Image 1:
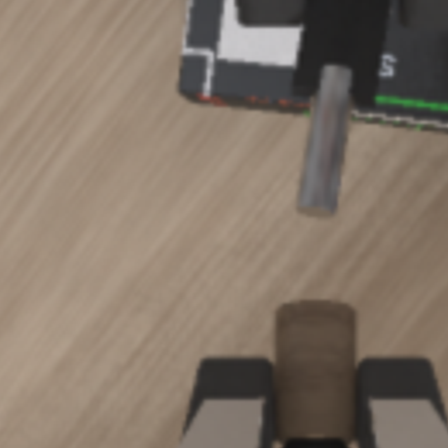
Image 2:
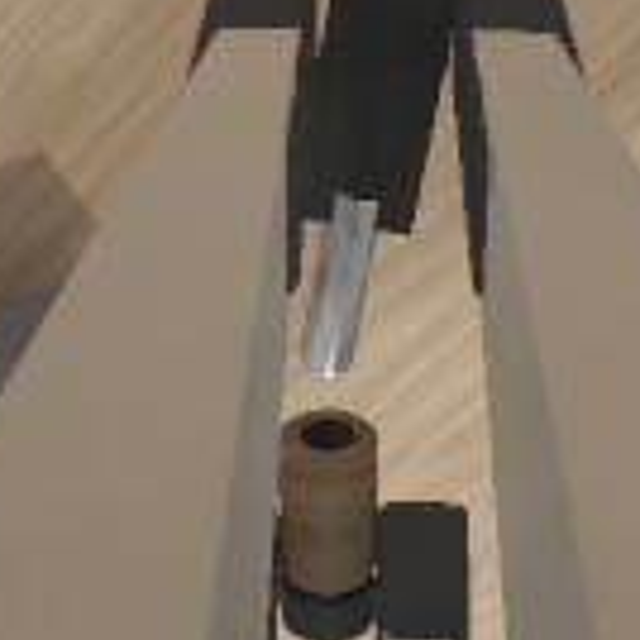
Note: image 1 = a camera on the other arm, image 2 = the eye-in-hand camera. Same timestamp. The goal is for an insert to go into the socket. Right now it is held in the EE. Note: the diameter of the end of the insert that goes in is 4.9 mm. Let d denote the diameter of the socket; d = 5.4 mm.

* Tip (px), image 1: (314, 212)
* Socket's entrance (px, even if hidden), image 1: (315, 308)
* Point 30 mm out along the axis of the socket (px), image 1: (314, 73)
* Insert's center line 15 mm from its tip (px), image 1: (333, 94)
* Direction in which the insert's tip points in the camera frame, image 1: [-0.15, 0.98, -0.12]
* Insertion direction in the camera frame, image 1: [0.00, 0.99, -0.13]
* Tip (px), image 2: (326, 359)
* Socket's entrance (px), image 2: (327, 434)
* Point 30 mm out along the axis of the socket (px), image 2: (328, 149)
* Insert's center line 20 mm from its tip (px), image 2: (362, 163)
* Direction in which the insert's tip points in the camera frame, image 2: [-0.17, 0.91, 0.38]
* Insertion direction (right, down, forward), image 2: [-0.02, 0.92, 0.38]
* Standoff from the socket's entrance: 10.7 mm
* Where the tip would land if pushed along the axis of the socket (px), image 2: (326, 456)
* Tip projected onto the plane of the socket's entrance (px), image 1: (315, 301)

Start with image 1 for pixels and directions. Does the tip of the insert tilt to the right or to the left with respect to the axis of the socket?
Left

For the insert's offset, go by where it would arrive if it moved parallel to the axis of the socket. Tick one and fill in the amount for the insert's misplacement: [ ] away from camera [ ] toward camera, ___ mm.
Toward camera, 3.6 mm

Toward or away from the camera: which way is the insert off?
Toward the camera
